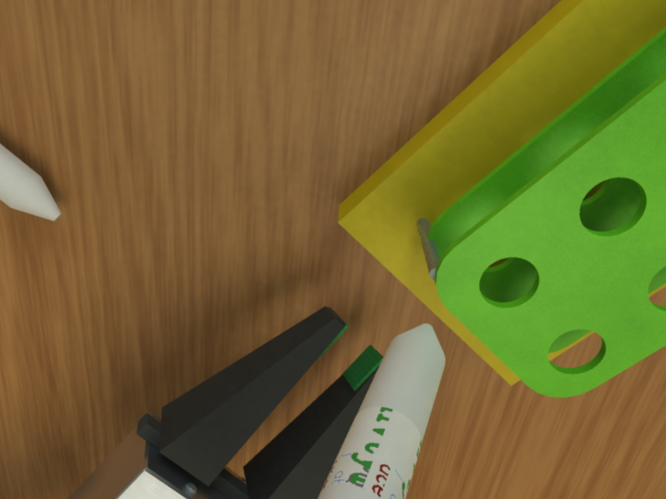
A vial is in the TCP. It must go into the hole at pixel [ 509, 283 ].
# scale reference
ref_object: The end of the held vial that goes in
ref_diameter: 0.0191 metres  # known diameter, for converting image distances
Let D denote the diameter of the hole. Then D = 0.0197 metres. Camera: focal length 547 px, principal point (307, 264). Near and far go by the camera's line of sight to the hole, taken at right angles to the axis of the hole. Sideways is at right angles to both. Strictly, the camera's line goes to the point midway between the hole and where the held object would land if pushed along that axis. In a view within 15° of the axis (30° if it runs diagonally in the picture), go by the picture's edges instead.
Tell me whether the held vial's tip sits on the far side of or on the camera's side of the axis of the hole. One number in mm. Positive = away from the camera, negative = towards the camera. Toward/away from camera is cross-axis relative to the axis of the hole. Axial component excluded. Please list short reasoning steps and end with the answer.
Tip at (426, 329), hole at (509, 283)
Gap along the axis ≈ 0.9 mm
Pushed straight in, it lands at (426, 327)
Its miss has a component of 18.6 px away from the camera
Scale that way ≈ 2.45 px/mm
Offset = 18.6 / 2.45 = 7.6 mm
So: +7.6
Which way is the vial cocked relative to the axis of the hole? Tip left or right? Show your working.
Tip at (426, 329)
50 mm back along its center line: (390, 424)
If it were straight, that would be at (447, 430)
The difference has a component of 52.1 px left
At about 3.59 px/mm, that's 52.1 / 3.59 = 14.5 mm
Its back end leans asin(14.5 / 50) = 17° that way, so its tip points right
So: Right
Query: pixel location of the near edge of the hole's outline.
(501, 258)
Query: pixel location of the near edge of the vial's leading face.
(424, 323)
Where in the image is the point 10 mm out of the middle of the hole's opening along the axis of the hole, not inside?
(516, 298)
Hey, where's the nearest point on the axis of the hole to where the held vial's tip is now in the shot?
(509, 284)
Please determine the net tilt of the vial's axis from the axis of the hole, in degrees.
18°
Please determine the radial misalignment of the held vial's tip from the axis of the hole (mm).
32.2 mm
